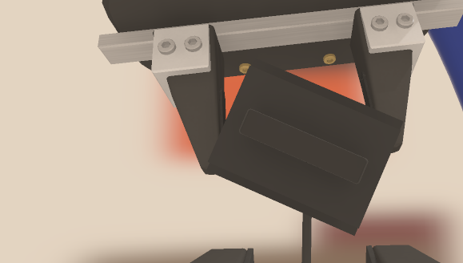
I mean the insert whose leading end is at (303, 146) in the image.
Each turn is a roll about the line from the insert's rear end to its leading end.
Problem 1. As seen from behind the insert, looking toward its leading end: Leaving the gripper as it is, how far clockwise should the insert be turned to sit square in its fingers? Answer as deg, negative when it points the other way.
30
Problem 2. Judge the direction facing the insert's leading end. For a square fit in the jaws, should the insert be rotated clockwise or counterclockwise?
Counterclockwise
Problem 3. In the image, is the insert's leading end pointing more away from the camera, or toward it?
Toward
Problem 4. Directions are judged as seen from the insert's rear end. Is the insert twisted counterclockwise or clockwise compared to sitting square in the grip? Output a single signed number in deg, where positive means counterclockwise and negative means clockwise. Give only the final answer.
30
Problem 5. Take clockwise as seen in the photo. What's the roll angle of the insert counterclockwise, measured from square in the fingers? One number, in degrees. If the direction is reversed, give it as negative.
-30
